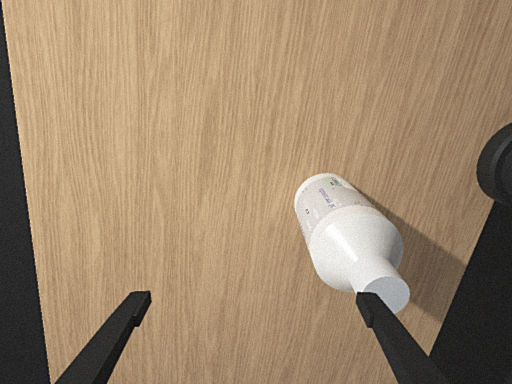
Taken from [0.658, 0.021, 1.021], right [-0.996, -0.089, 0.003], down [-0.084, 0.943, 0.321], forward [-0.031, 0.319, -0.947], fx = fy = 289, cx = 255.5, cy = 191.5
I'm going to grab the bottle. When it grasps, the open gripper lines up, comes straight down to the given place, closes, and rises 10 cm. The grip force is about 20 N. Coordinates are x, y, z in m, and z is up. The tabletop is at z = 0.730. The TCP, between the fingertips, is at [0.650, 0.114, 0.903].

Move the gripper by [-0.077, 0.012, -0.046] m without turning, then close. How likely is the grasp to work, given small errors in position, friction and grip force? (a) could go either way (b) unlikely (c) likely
c

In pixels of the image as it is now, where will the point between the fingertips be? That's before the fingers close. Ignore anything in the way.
[368, 273]

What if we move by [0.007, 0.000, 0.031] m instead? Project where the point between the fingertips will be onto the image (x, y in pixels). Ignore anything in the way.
[234, 346]

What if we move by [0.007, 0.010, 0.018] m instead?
[234, 340]

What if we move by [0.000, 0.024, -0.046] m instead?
[250, 280]

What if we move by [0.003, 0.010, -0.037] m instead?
[247, 269]

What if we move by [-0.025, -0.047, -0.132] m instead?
[288, 152]

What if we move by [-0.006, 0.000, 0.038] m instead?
[270, 367]

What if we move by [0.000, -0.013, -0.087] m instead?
[255, 206]
